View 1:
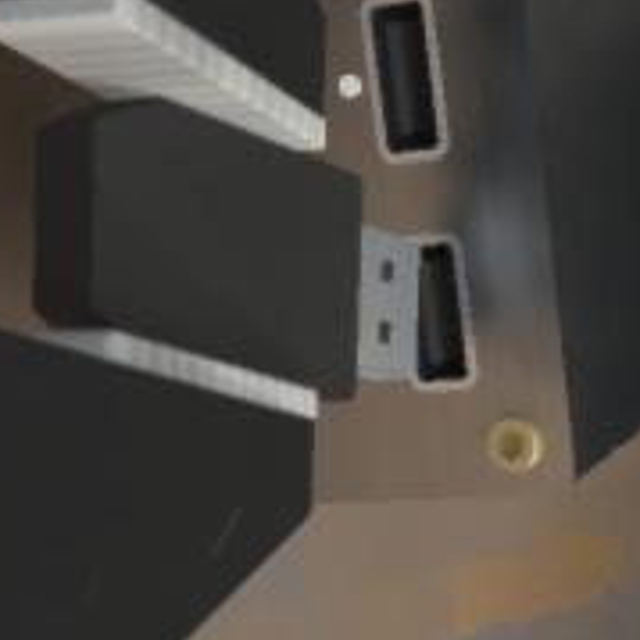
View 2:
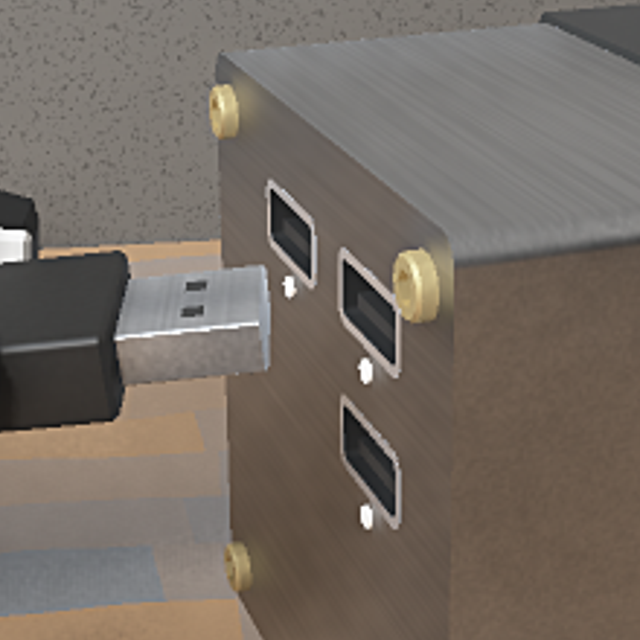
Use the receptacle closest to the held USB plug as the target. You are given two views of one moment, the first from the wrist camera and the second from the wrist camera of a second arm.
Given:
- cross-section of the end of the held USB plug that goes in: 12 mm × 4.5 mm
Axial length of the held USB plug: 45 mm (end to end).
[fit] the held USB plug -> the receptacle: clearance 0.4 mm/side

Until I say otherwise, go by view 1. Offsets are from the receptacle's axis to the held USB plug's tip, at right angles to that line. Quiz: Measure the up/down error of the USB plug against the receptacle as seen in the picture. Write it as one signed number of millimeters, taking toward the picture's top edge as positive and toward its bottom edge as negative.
+1 mm
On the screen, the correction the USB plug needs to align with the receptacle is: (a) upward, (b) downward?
(b) downward
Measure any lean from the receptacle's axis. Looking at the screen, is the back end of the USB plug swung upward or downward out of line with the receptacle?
upward
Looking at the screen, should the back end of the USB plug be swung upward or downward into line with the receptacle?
downward
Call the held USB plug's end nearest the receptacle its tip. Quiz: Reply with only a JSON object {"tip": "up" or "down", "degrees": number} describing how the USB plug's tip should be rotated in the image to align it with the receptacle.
{"tip": "up", "degrees": 19}
